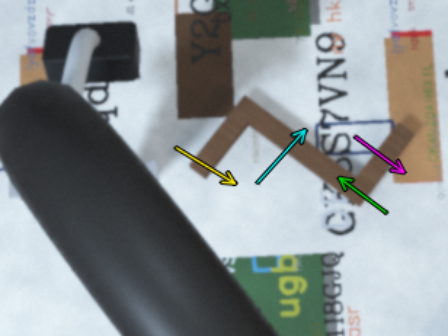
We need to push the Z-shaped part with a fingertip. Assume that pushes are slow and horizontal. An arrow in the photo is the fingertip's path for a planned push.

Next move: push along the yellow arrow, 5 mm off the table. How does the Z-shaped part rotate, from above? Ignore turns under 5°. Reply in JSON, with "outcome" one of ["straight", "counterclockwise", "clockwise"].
{"outcome": "counterclockwise"}
